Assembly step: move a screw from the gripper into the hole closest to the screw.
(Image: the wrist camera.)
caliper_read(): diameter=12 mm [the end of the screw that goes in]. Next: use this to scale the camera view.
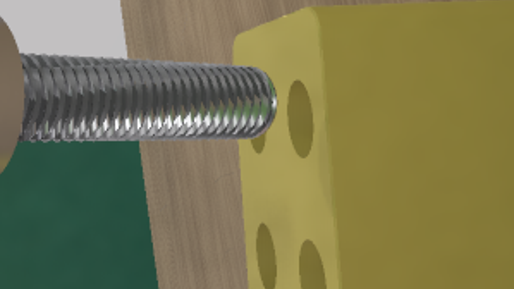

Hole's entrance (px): x=299, y=118
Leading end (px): x=250, y=102
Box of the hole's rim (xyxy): [287, 80, 313, 158]
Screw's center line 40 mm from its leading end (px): x=47, y=97
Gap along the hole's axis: 10.6 mm
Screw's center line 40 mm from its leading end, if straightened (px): x=2, y=113
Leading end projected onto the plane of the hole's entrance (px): x=315, y=99

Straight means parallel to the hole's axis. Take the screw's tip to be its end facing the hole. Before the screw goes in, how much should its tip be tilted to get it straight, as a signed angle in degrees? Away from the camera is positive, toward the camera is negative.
-32°

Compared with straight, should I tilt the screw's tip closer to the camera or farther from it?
Closer to the camera.

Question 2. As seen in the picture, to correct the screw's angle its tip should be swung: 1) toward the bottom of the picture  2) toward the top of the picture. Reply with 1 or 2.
2

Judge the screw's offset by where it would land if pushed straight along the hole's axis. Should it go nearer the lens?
No
